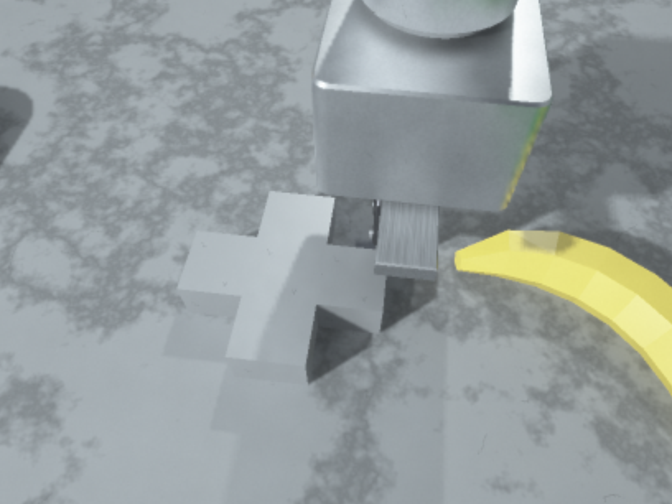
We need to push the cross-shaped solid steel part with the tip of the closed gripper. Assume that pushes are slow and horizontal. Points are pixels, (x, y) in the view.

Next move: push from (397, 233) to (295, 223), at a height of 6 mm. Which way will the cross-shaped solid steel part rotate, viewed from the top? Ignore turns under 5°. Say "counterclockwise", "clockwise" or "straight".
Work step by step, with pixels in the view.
In the view, it goes mostly left.
The center of mass is at (287, 281). Projected to the push's height, it's at (288, 286).
The push's line passes above the center of mass.
Pushing left, above the center of mass, turns it counterclockwise.
Answer: counterclockwise
